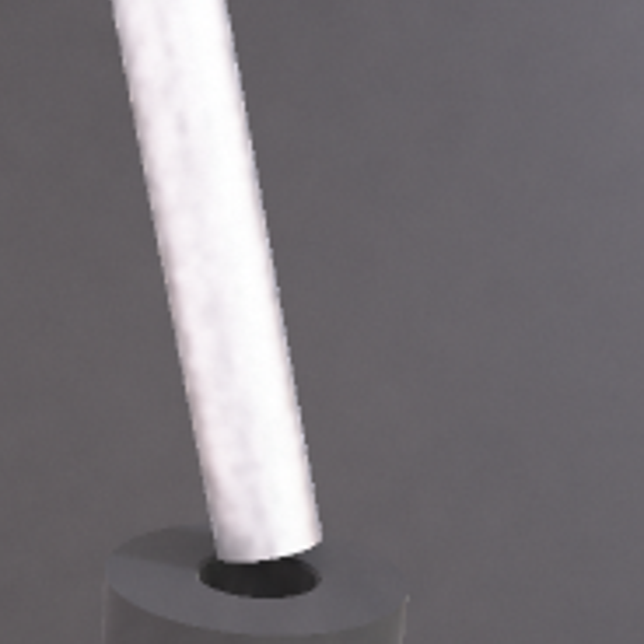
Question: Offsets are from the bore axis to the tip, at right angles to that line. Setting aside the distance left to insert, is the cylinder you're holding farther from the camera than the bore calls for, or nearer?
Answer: Farther
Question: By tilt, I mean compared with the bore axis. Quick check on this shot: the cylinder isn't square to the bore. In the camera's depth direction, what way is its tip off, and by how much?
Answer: Toward the camera, 7.3°
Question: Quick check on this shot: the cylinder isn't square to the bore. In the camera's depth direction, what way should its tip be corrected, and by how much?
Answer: Away from the camera, 7.3°
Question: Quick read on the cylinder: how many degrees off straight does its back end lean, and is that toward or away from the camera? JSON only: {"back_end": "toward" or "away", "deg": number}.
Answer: {"back_end": "away", "deg": 7.3}
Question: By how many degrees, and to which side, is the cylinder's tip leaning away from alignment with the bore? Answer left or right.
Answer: 14.6 degrees, right
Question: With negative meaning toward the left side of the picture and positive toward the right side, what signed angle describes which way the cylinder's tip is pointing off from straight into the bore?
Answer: +14.6°
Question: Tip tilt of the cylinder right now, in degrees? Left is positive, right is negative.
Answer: -14.6°
